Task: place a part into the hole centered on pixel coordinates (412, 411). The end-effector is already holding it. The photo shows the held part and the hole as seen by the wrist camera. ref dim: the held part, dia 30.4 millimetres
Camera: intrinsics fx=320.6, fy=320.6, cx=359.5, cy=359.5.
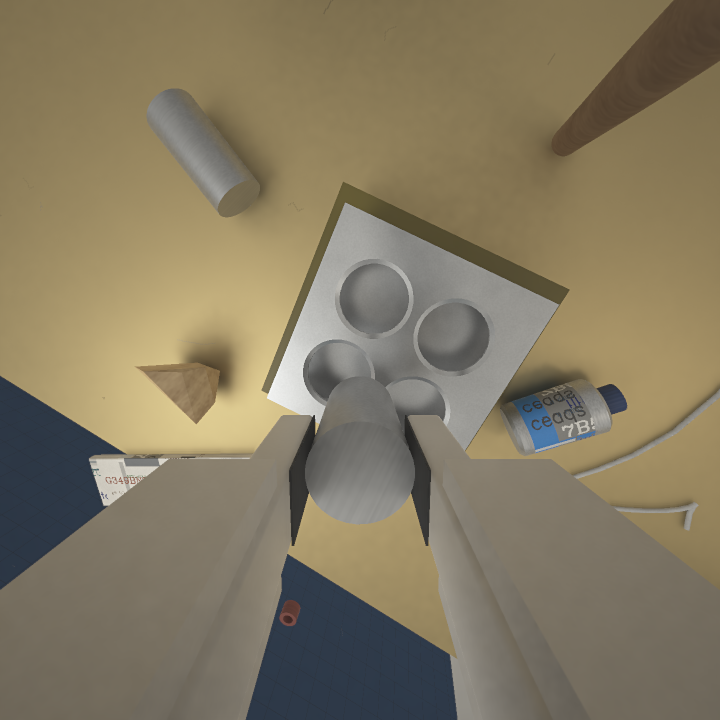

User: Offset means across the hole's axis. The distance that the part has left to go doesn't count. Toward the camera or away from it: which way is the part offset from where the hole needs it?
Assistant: Toward

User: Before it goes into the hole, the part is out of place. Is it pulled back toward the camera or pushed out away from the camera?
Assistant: Pulled back

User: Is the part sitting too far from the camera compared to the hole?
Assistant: No

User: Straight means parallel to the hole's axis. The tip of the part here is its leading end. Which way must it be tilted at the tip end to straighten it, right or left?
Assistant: right

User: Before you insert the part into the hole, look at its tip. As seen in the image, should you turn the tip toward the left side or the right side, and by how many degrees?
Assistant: The right side, 7.1 degrees

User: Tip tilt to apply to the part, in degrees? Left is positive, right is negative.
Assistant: -7.1°

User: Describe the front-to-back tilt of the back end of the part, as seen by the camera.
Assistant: Leaning toward the camera

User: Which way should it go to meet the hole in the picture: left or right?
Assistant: Right
